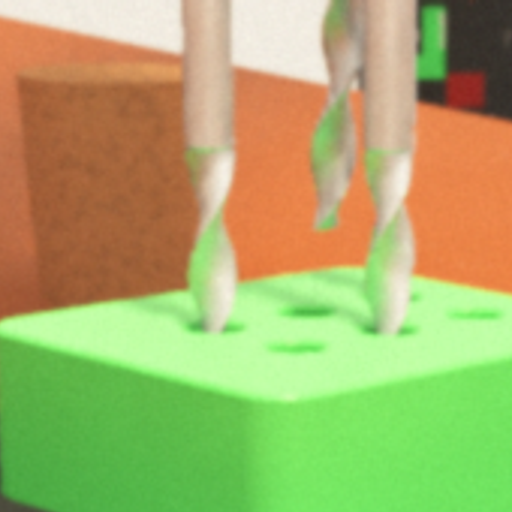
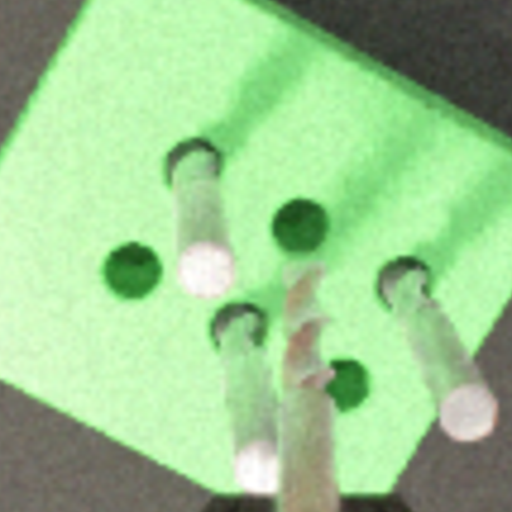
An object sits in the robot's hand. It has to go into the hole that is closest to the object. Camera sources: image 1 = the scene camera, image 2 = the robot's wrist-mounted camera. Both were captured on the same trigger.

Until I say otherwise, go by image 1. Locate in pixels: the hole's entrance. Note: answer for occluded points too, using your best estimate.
(305, 311)
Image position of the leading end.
(326, 225)
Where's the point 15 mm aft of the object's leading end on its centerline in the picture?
(341, 69)
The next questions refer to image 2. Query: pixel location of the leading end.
(307, 270)
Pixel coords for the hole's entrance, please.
(300, 227)
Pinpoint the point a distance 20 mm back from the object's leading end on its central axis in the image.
(307, 357)
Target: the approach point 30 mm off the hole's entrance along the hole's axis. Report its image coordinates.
(327, 307)
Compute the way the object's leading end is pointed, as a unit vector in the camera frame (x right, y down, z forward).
[0.00, -0.37, 0.93]
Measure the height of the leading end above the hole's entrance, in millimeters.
9
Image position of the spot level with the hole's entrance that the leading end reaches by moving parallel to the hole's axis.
(300, 249)
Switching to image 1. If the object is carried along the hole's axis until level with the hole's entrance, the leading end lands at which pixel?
(326, 312)
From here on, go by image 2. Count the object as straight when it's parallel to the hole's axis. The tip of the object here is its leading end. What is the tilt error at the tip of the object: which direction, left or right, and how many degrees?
Right, 4°
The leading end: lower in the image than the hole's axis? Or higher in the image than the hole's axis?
Lower
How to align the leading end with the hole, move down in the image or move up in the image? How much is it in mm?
2 mm up
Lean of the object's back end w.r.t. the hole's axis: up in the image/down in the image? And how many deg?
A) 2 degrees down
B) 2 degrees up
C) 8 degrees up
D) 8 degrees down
D
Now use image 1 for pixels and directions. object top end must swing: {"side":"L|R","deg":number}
{"side":"L","deg":6}
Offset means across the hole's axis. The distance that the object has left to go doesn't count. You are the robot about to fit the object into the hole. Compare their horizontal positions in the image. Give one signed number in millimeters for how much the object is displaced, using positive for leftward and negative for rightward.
-2 mm
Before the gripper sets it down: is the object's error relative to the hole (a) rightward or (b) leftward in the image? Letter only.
a
